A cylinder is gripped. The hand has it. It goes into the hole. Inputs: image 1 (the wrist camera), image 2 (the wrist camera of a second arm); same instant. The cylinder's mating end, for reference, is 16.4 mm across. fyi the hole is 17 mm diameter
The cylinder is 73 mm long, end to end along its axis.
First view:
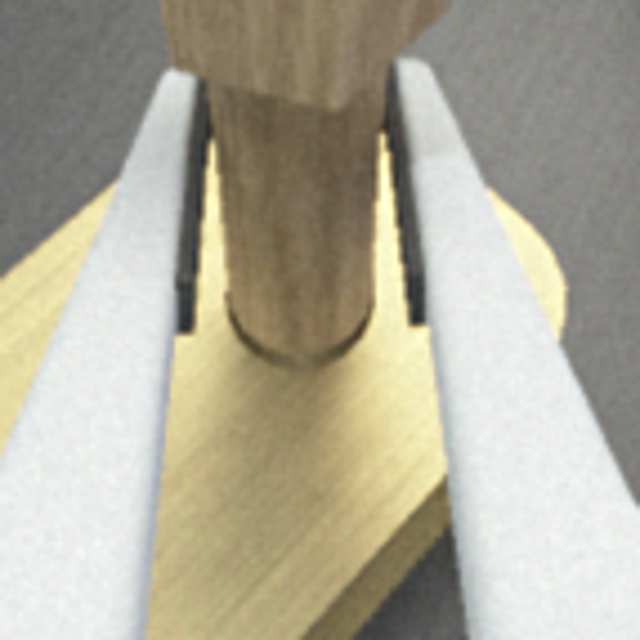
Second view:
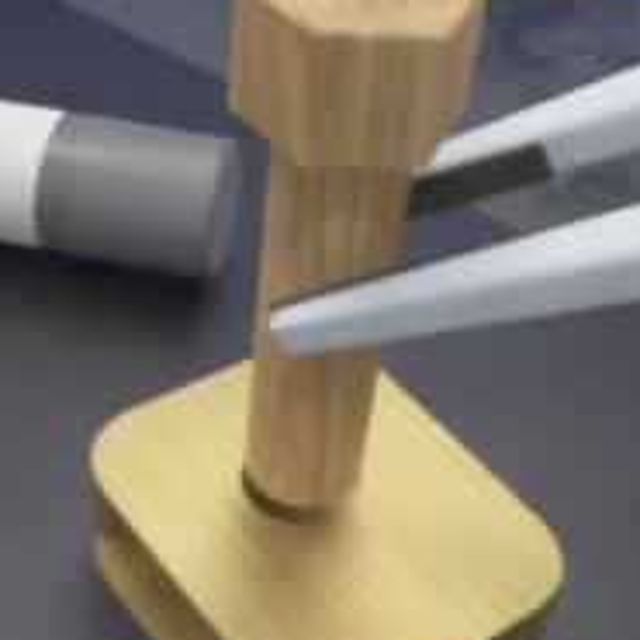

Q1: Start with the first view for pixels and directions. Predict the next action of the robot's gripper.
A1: It's lined up and straight, so guide it straight in.
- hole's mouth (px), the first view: (300, 292)
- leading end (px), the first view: (300, 278)
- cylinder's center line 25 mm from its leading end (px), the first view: (298, 164)
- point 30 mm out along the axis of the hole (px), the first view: (298, 155)
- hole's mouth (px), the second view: (300, 478)
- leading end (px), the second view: (303, 462)
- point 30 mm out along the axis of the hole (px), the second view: (321, 316)
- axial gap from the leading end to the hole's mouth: 3 mm
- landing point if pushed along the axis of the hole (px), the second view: (300, 478)
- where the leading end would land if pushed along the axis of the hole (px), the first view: (300, 292)
